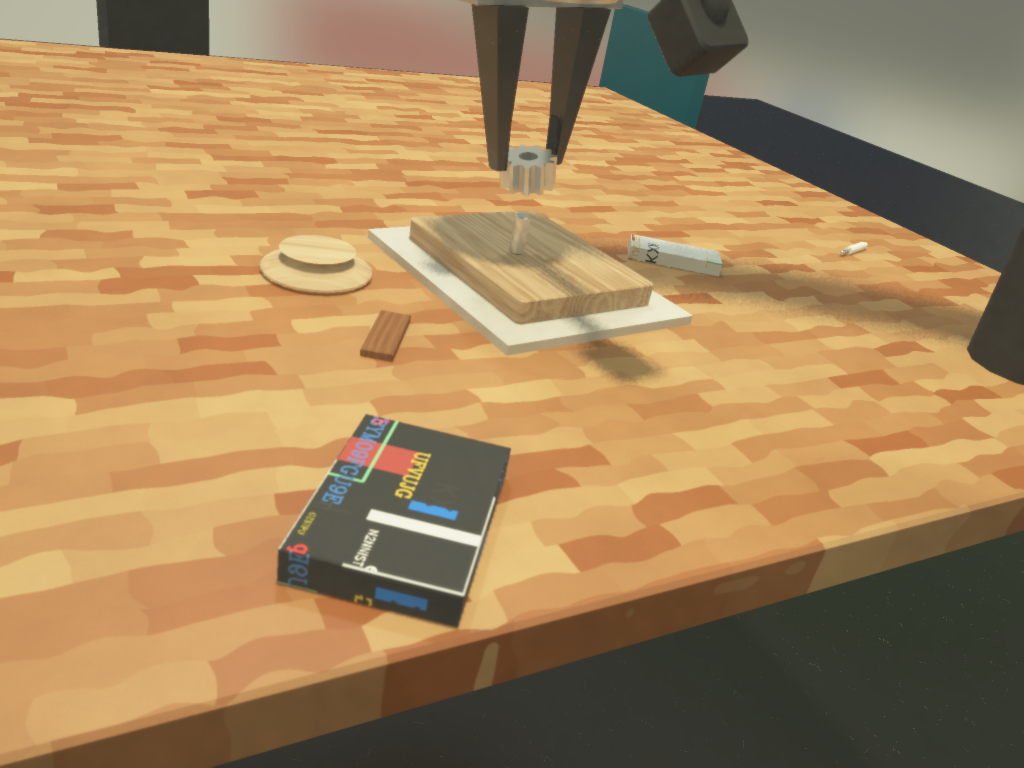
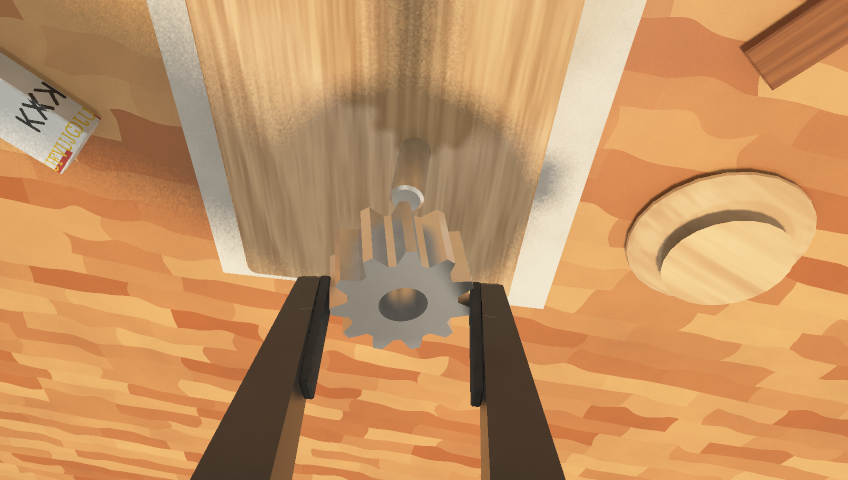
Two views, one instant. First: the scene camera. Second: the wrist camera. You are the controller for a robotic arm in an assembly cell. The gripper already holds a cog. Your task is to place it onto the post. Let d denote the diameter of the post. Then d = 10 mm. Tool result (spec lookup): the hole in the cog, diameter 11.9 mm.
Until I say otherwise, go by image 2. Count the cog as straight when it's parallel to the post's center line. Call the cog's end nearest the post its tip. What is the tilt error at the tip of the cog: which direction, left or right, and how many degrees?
Left, 11°

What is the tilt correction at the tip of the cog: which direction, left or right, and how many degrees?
Right, 11°

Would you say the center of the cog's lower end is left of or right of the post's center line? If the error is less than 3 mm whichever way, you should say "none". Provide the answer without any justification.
none

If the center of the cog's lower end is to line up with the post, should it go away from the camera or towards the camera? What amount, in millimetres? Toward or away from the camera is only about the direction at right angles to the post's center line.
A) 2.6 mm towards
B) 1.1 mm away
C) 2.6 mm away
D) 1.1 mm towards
D

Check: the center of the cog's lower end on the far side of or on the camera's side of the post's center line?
Far side

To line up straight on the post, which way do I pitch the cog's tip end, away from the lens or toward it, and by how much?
Toward the lens, 5°

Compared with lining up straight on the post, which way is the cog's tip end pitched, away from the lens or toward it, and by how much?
Away from the lens, 5°
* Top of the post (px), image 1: (522, 215)
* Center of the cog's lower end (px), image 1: (527, 183)
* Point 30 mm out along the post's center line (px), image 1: (531, 168)
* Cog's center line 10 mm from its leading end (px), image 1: (527, 168)
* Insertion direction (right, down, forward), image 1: [-0.16, 0.86, 0.49]
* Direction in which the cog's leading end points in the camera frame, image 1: [-0.02, 0.78, 0.63]
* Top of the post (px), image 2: (406, 200)
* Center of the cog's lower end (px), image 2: (397, 253)
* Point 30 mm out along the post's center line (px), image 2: (391, 279)
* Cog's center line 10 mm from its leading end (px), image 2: (400, 281)
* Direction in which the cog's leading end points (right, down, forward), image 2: [-0.11, -0.66, 0.74]
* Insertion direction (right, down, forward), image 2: [0.10, -0.70, 0.71]
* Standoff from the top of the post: 20.0 mm
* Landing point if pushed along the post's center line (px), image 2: (406, 203)
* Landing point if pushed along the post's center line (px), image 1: (521, 214)

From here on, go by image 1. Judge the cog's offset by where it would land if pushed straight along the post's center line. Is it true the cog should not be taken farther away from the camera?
Yes

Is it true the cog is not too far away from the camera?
No

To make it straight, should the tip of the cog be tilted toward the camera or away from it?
The tip should be tilted 10° toward the camera.

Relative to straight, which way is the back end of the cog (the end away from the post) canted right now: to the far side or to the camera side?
Camera side
